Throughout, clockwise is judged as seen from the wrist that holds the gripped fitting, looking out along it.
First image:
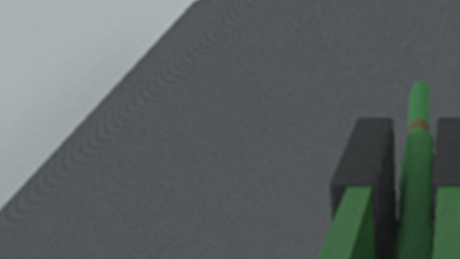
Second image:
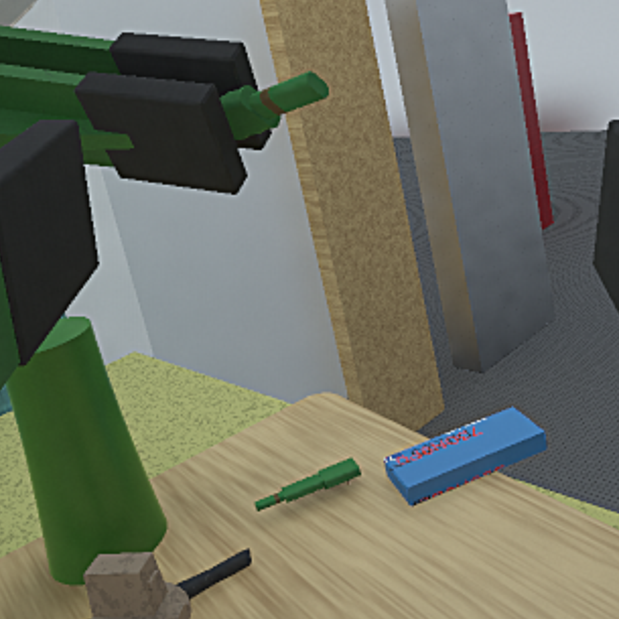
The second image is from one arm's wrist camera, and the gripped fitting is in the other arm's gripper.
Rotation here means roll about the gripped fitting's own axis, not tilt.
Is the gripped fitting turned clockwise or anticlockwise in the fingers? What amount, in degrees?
13 deg clockwise
